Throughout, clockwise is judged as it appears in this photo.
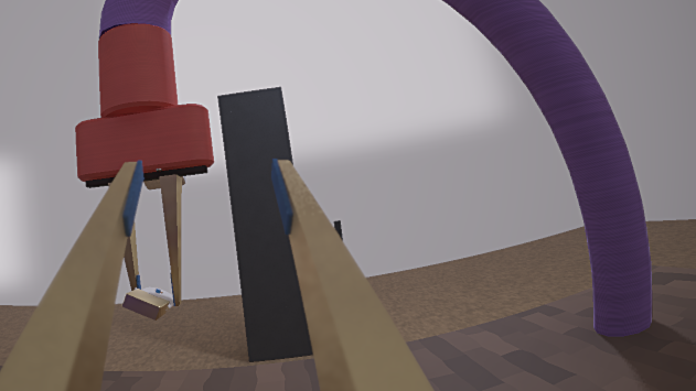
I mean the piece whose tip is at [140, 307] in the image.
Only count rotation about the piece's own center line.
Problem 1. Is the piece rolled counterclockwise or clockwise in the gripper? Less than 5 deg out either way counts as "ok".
Clockwise
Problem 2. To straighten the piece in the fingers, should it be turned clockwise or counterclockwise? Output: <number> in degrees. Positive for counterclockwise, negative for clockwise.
25.8
